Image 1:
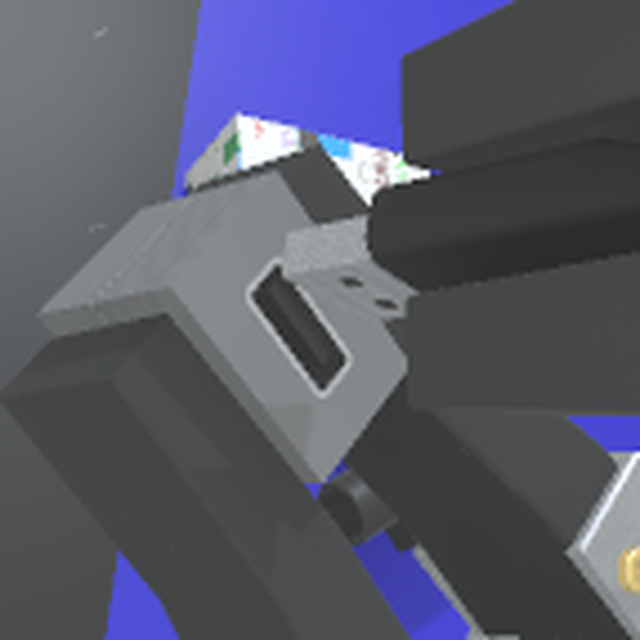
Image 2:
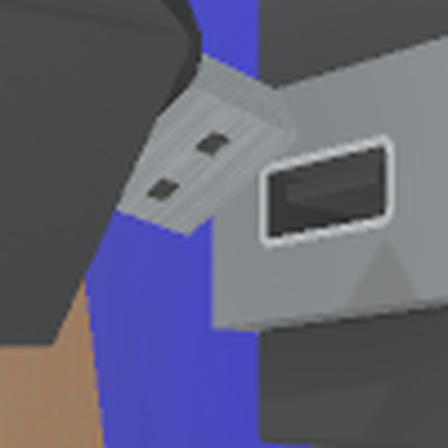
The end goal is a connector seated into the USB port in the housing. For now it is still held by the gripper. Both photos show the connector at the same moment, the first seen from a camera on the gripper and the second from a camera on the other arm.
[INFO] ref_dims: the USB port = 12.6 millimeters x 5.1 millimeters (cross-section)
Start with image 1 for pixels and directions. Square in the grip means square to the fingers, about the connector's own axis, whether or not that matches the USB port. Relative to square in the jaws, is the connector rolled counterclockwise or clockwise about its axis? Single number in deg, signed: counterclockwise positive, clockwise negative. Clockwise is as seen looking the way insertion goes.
-16.1
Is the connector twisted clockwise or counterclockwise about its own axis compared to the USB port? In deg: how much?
counterclockwise, 29.2°
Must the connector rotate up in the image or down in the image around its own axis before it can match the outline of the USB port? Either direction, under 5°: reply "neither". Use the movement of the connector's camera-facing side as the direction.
up
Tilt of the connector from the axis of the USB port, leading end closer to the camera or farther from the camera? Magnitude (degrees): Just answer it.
closer, 8.4°
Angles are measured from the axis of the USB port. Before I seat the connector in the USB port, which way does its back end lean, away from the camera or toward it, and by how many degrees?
Away from the camera, by 8.4 degrees.
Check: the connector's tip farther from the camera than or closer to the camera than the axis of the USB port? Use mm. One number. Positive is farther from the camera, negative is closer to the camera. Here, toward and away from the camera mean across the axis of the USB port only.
0
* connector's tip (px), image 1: (324, 279)
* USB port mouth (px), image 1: (300, 328)
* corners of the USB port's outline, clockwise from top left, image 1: (278, 262), (348, 360), (321, 394), (248, 295)
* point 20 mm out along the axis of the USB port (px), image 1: (447, 305)
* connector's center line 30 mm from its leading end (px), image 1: (604, 227)
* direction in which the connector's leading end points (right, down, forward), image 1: [-0.80, 0.06, 0.60]
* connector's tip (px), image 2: (234, 166)
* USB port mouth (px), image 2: (323, 194)
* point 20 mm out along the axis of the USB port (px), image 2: (102, 148)
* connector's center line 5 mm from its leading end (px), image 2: (185, 145)
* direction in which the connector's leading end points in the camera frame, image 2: [0.67, 0.12, 0.73]
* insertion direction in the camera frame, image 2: [0.73, 0.00, 0.68]
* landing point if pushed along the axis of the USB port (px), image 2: (287, 177)
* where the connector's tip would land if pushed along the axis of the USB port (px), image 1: (288, 286)
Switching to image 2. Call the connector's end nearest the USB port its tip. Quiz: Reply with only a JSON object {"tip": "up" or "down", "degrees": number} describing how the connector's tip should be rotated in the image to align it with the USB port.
{"tip": "up", "degrees": 8.1}
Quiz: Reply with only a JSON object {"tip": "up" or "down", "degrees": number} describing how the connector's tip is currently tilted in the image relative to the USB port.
{"tip": "down", "degrees": 8.1}
